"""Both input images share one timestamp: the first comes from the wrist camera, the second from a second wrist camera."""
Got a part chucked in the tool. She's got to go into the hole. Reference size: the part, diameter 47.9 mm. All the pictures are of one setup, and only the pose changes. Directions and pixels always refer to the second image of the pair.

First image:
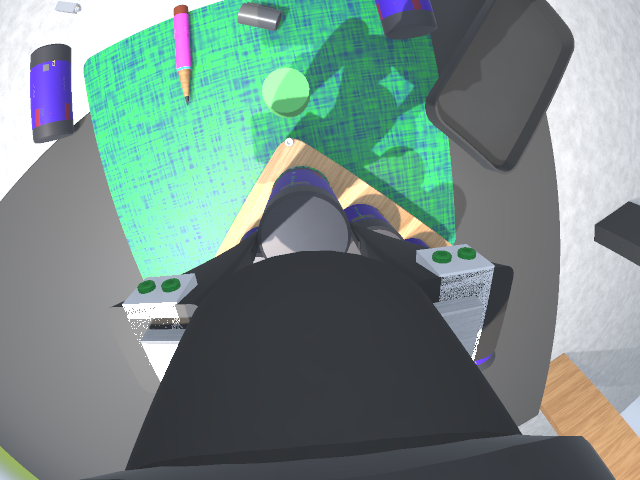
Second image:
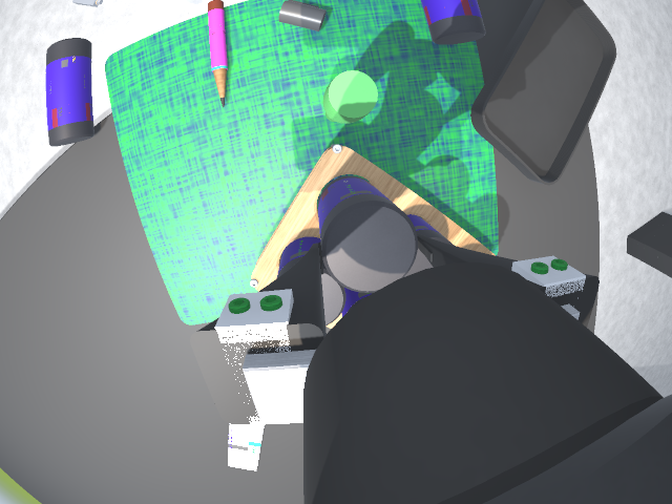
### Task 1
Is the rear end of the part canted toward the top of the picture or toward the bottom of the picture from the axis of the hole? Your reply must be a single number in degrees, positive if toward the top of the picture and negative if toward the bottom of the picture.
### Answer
0

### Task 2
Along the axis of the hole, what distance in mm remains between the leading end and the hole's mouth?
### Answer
Unclear from this far: probably 0 to 3 mm. A closer look would settle it.

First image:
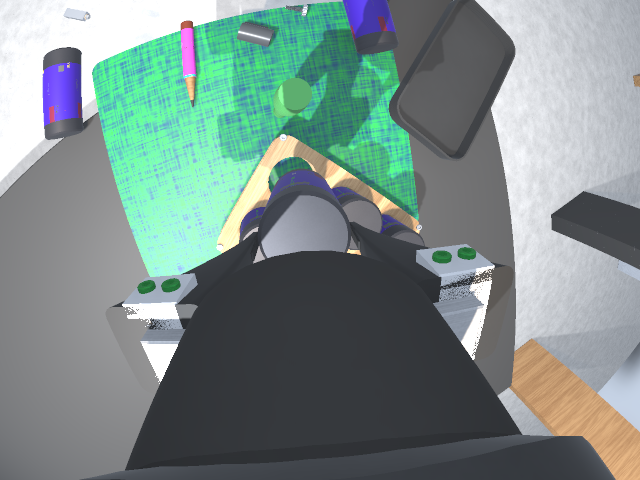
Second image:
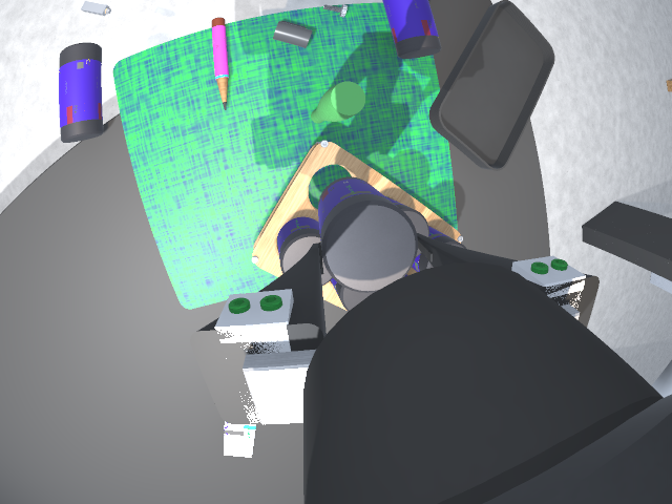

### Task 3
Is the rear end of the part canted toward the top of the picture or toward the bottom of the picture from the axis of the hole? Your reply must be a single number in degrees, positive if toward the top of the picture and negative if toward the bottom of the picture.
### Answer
-1

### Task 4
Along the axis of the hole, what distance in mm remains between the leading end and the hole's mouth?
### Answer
Unclear from this far: probably 31 to 62 mm. A closer look would settle it.

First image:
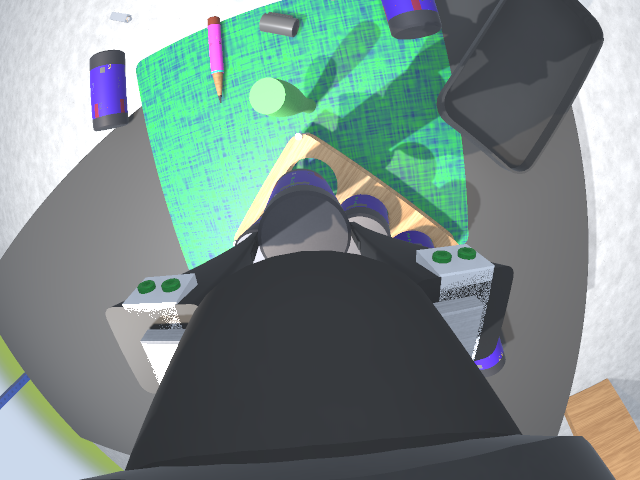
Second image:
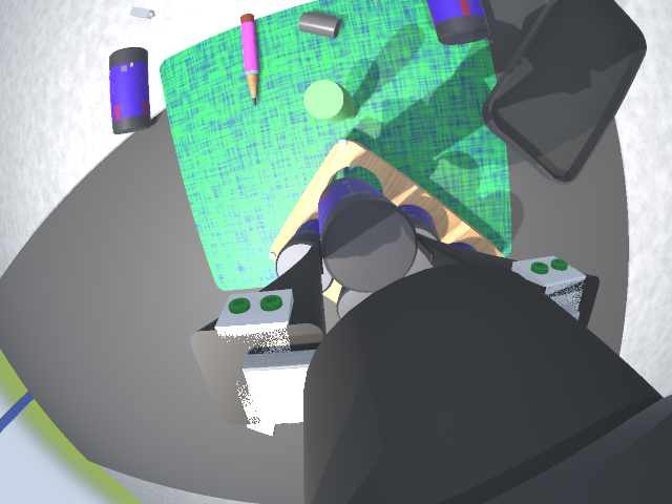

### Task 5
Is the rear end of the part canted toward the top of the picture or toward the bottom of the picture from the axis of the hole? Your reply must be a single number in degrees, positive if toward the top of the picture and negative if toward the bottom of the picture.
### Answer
2

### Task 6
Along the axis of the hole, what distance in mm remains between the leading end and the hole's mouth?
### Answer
Unclear from this far: probably 9 to 38 mm. A closer look would settle it.

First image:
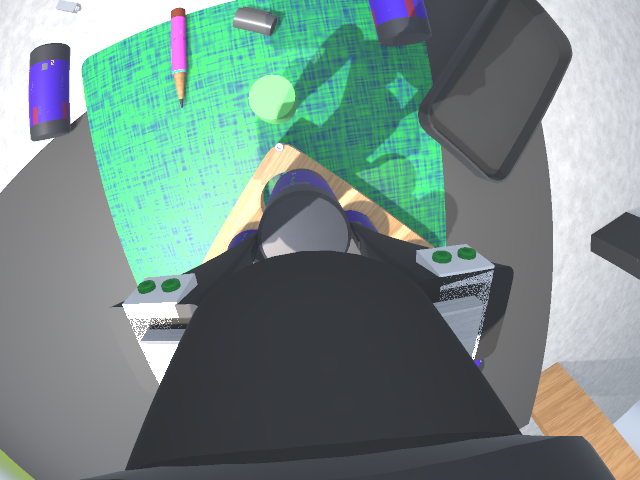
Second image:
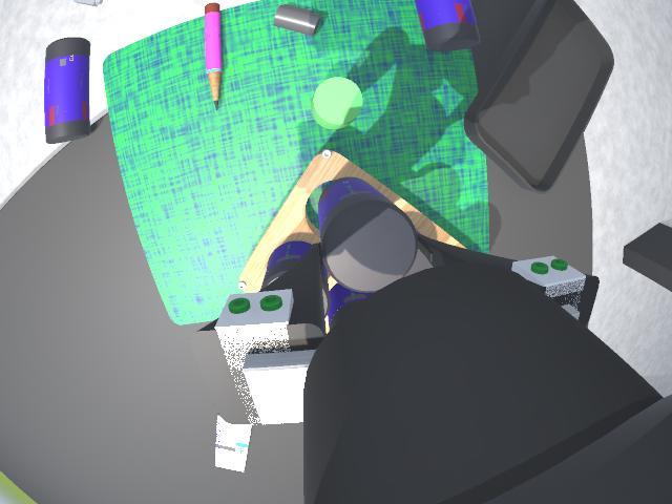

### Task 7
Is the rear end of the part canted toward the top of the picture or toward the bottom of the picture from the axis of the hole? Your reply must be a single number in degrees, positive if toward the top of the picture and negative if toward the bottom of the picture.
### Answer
0

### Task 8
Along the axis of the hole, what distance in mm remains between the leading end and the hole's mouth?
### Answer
Unclear from this far: probably 0 to 4 mm. A closer look would settle it.

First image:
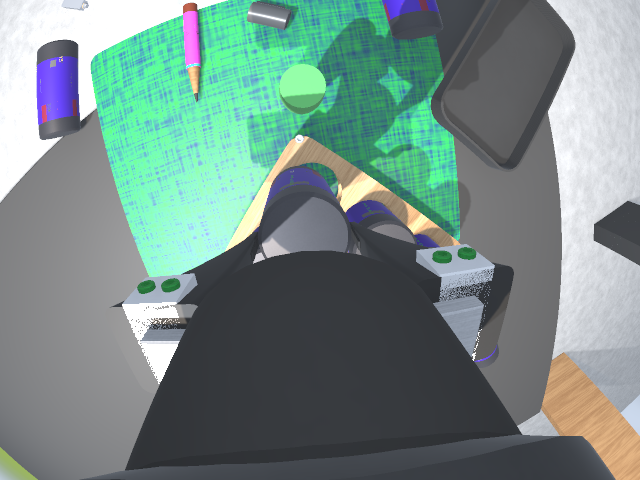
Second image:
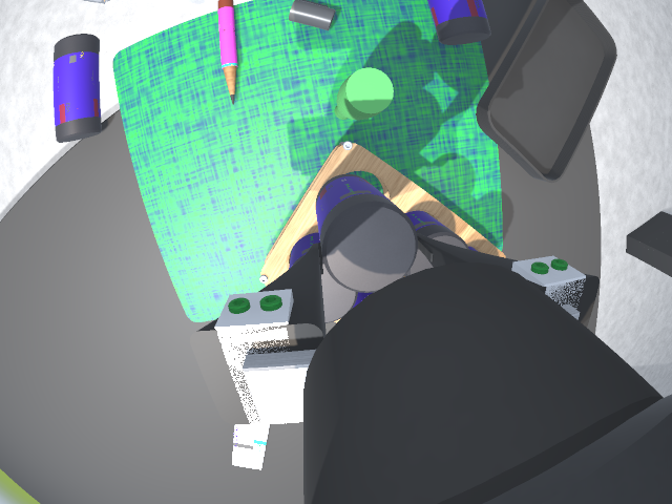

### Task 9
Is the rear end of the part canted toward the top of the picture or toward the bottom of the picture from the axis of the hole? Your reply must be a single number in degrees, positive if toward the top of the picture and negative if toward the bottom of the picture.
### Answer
-1

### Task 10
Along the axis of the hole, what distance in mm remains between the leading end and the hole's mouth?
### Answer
Unclear from this far: probably 0 to 7 mm. A closer look would settle it.

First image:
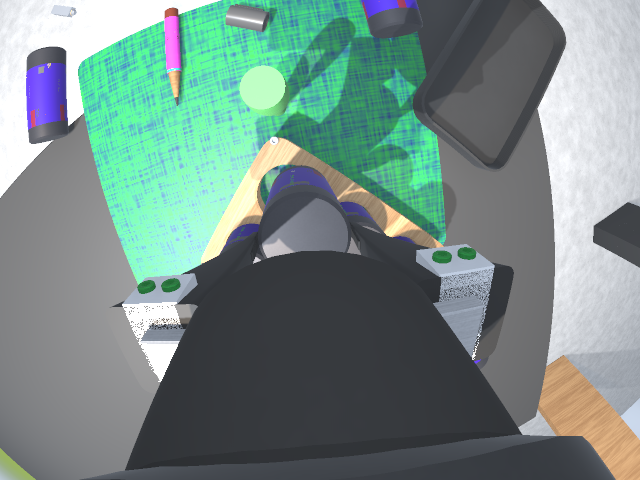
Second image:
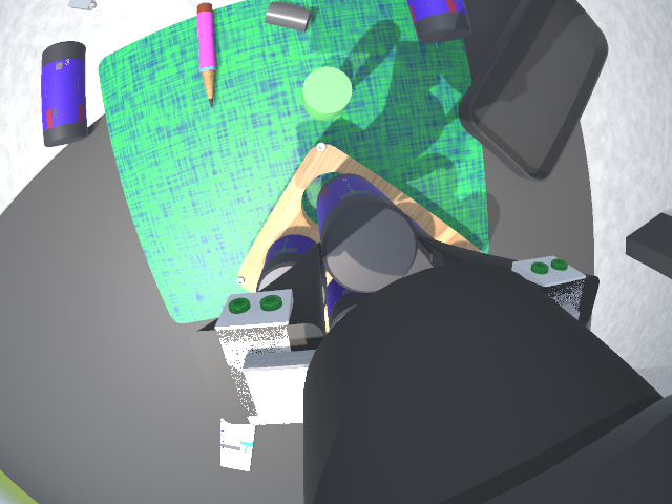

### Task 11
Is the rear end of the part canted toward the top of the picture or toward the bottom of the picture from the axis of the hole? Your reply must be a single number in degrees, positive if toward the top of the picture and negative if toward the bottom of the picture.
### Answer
-2

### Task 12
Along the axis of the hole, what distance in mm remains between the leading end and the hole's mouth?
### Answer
Unclear from this far: probably 0 to 6 mm. A closer look would settle it.
